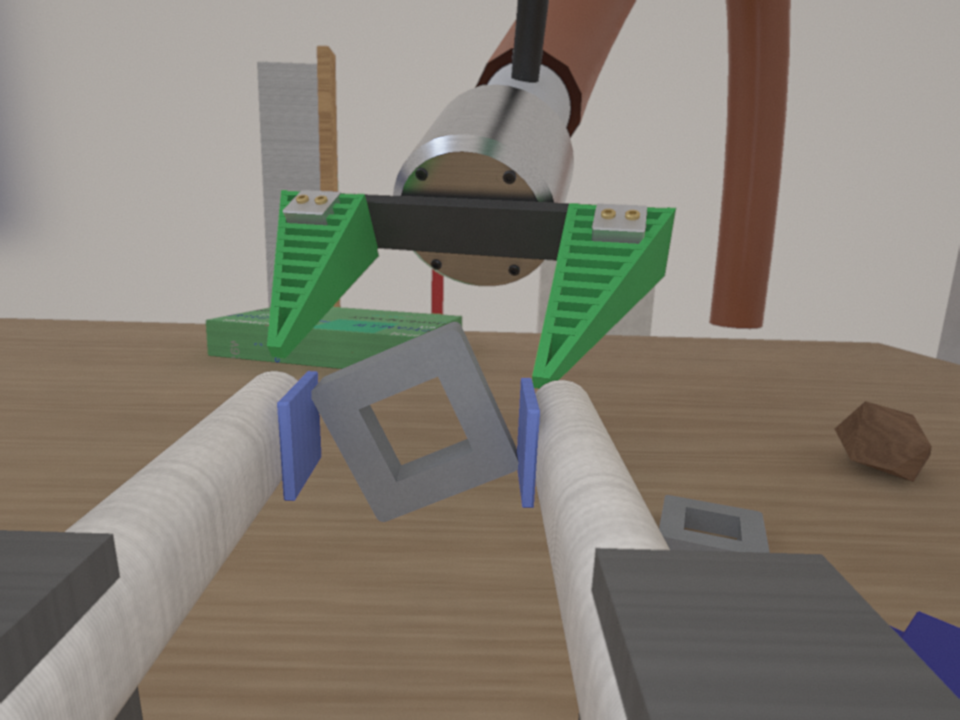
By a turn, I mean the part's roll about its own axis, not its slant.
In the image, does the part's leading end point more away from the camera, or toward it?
Away

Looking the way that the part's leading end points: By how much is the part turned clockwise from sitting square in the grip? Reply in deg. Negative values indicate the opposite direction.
-25
